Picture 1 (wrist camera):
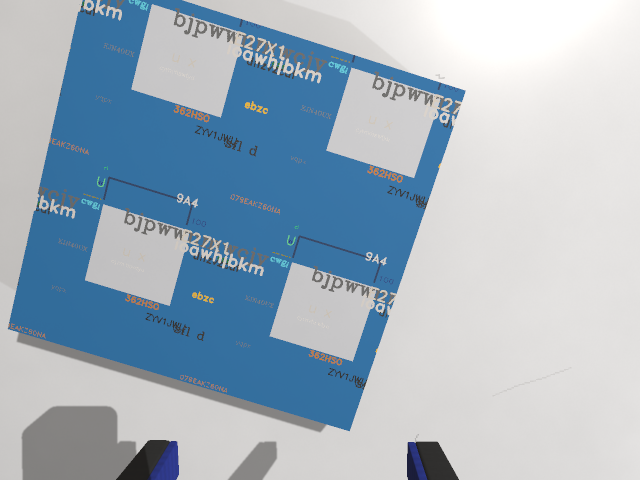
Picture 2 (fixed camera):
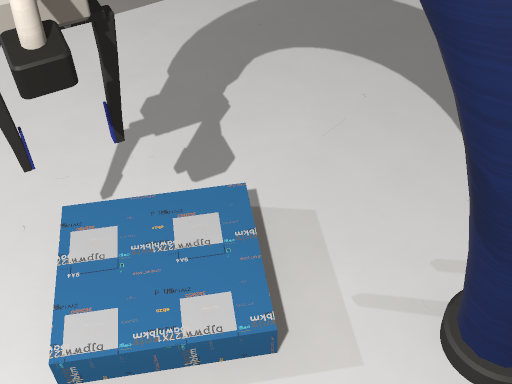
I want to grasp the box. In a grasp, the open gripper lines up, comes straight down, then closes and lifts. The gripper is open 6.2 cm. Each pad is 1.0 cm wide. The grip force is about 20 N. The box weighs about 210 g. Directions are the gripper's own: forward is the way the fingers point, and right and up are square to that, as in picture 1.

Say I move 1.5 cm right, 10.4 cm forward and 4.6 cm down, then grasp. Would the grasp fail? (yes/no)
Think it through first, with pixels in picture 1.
Open fingertips: (278, 417) and (399, 418)
Their height above the table: 1.5 cm
Way in: clear.
The fingers overlap it by 1.6 cm from their tips.
They meet a corner or a slope.
That's too steep for friction to hold.
Answer: yes
